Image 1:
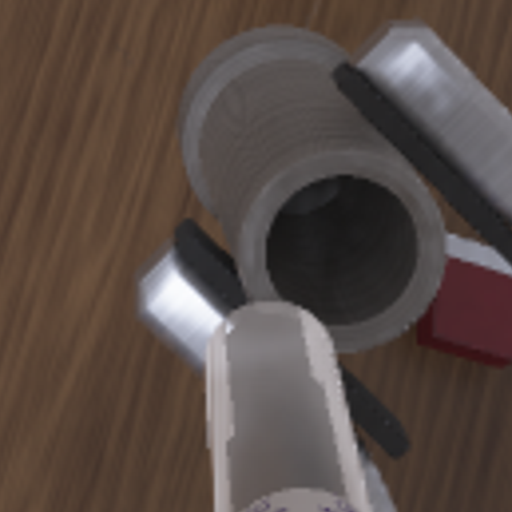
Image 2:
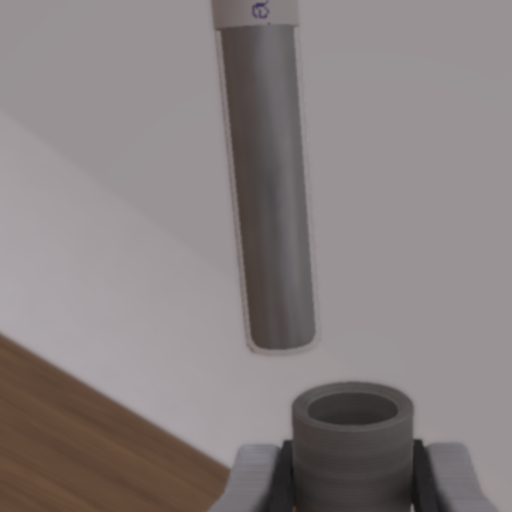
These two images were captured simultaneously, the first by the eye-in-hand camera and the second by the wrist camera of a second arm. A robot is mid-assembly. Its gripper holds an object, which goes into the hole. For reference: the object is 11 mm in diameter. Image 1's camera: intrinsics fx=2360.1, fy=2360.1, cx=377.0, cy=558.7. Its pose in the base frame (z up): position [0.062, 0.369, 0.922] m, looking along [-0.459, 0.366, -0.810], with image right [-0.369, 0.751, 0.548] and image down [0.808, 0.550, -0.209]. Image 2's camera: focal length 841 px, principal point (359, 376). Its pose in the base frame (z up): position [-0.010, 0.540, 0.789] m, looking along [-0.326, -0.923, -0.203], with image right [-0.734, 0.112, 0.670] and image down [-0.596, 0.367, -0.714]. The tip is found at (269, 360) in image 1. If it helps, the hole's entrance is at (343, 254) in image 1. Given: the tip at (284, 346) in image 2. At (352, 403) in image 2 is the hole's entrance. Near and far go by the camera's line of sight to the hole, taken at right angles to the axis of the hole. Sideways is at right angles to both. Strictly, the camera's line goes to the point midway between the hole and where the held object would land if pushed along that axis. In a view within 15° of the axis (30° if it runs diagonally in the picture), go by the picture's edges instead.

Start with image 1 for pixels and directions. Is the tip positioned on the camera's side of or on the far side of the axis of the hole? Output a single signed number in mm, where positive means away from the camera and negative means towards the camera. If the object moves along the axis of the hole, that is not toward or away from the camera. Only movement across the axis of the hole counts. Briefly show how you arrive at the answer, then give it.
Image 1: tip at (269, 360), hole at (343, 254)
Image 2: tip at (284, 346), hole at (352, 403)
Let g be the gap along the axis, d the offset away from image 1's camera, and s the offset to the right in image 1
s ≈ -9.4 mm
In image 1 it looks 4.9 mm out along the axis: 0.31 g + 0.95 d + 0.07 s = 4.9
In image 2 it looks 8.3 mm out along the axis: 0.92 g - 0.37 d - 0.15 s = 8.3
Solving: g = 8.7 mm, d = 3.0 mm
So: +3.0

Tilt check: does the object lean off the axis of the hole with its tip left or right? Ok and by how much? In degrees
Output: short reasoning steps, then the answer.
Tip at (269, 360)
30 mm back along its center line: (289, 493)
If it were straight, that would be at (316, 491)
The difference has a component of 25.6 px left
At about 13.84 px/mm, that's 25.6 / 13.84 = 1.8 mm
Its tail end leans asin(1.8 / 30) = 3° that way, so its tip points right
So: right, 3°

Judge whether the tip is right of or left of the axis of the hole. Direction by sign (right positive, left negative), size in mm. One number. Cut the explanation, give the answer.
-9.4
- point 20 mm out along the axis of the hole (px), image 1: (379, 324)
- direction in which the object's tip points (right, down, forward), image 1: [-0.09, -0.40, 0.91]
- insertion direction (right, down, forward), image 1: [-0.15, -0.39, 0.91]
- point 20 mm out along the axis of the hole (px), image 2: (351, 271)
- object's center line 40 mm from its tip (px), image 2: (259, 52)
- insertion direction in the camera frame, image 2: [0.00, 0.93, 0.37]
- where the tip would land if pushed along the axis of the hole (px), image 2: (286, 401)
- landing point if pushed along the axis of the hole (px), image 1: (257, 328)

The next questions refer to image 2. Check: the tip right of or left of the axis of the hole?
left

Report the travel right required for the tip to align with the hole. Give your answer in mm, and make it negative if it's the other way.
+9.8
